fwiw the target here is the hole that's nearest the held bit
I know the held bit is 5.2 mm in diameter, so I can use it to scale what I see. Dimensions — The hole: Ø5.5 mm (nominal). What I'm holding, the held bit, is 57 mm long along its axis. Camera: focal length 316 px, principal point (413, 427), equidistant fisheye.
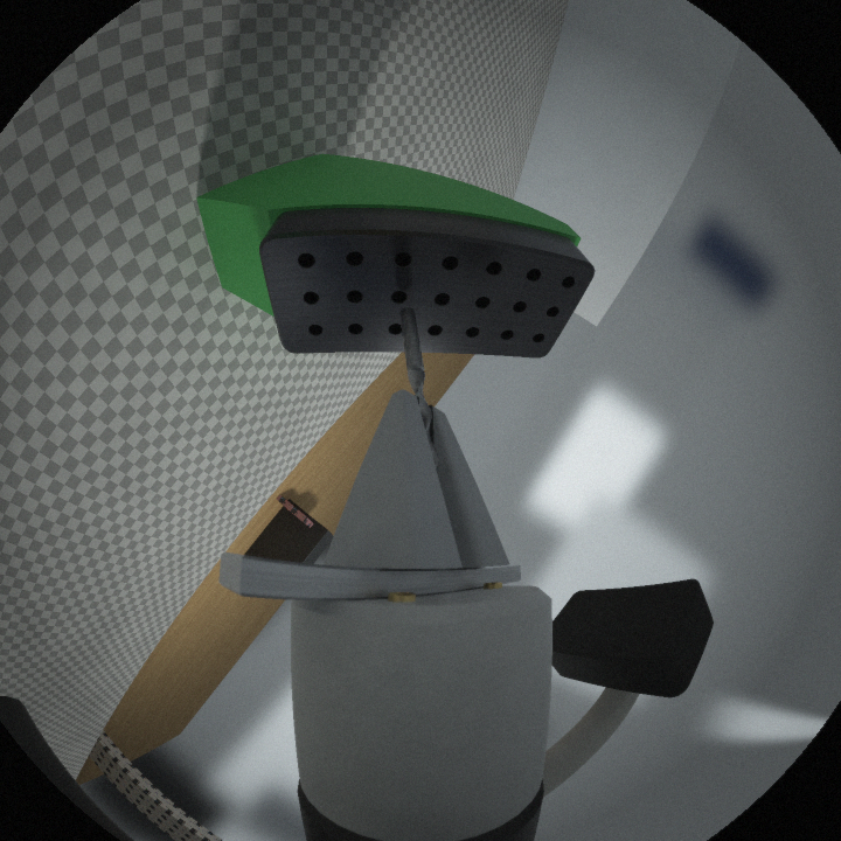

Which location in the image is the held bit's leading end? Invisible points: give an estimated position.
(406, 311)
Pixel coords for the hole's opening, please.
(399, 297)
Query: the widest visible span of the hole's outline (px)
16 px
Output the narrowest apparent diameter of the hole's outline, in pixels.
12 px
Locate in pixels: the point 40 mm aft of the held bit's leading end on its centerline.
(422, 414)
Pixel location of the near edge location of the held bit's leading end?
(406, 307)
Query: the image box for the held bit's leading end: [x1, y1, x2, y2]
[401, 307, 412, 315]
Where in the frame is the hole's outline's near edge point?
(398, 291)
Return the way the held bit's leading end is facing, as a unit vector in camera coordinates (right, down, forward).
[-0.12, -0.90, 0.41]
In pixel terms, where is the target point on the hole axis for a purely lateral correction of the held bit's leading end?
(399, 305)
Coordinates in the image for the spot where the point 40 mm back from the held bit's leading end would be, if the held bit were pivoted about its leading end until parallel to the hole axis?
(417, 407)
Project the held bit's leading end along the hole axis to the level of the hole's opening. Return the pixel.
(406, 303)
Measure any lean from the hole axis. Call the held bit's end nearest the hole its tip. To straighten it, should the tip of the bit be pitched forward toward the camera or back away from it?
The tip should be pitched back away from the camera.
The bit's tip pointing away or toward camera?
toward
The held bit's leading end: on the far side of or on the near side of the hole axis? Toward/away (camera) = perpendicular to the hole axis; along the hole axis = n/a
Far side
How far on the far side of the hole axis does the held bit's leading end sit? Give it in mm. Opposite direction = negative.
3.0
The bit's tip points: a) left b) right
a
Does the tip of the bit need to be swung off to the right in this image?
Yes.
